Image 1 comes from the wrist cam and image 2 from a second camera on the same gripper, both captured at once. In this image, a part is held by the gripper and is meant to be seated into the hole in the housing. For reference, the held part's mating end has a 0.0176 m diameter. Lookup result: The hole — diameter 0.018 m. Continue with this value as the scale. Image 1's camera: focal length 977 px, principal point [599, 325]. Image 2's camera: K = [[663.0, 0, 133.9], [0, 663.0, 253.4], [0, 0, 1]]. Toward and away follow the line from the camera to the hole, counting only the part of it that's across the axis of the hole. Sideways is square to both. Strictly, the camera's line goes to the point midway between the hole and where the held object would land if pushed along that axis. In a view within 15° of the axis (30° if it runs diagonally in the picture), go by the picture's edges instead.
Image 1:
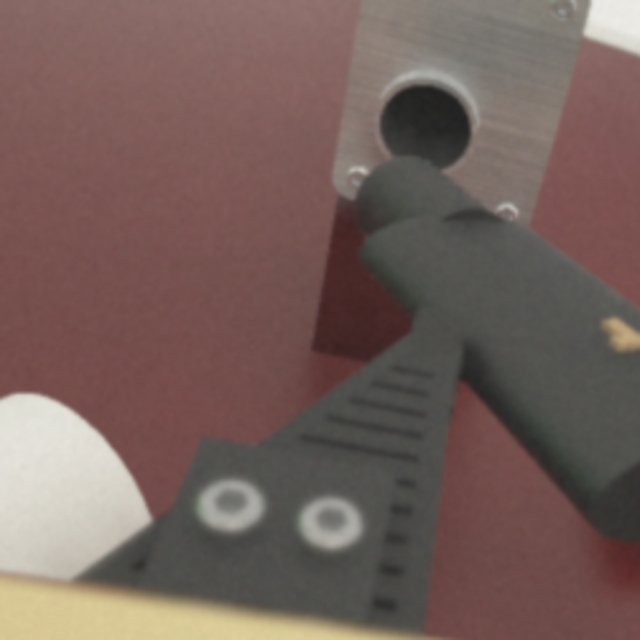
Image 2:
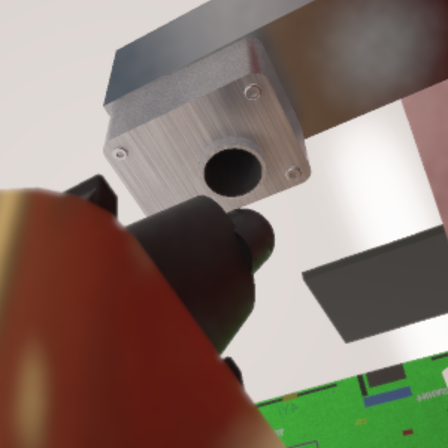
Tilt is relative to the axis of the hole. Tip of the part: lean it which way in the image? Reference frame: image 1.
Right
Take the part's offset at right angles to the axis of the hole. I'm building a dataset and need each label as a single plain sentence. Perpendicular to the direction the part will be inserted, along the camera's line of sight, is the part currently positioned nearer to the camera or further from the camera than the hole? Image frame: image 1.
It is positioned further from the camera.
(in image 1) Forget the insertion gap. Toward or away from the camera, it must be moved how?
Toward the camera
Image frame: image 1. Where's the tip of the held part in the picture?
[399, 201]
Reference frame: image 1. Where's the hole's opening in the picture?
[425, 129]
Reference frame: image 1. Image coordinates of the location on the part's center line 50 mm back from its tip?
[549, 334]
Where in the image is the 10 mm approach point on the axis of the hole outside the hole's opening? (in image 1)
[420, 146]
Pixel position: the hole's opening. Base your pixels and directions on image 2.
[232, 173]
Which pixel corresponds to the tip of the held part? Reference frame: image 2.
[244, 238]
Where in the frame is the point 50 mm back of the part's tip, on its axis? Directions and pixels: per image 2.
[182, 290]
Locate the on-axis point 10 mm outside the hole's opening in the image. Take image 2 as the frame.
[233, 191]
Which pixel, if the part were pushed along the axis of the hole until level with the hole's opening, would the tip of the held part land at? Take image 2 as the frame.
[239, 173]
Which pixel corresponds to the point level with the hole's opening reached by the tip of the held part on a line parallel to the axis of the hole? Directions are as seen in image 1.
[418, 136]
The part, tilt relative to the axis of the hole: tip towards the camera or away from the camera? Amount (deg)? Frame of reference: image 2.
away, 27°
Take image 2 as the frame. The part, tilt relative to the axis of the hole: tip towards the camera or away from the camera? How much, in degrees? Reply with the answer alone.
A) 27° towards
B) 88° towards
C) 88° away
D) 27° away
D
